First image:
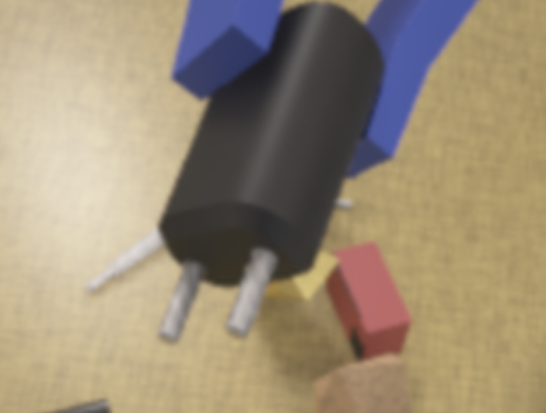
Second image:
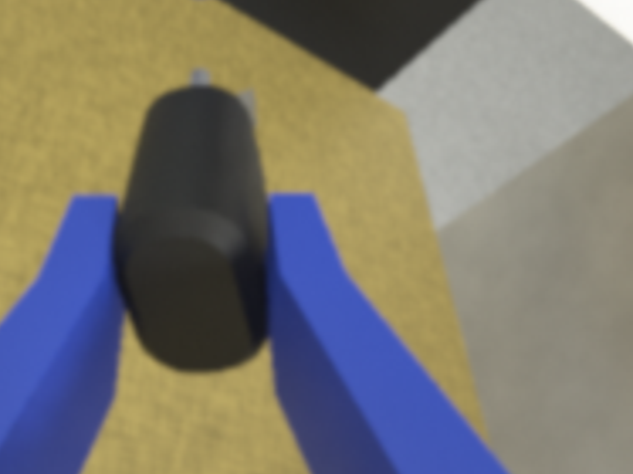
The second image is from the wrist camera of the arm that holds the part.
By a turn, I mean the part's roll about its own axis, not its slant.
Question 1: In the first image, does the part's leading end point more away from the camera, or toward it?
toward
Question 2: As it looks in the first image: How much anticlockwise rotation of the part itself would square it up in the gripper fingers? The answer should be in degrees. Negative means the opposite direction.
13
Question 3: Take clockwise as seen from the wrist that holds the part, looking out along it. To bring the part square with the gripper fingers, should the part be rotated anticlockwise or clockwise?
clockwise
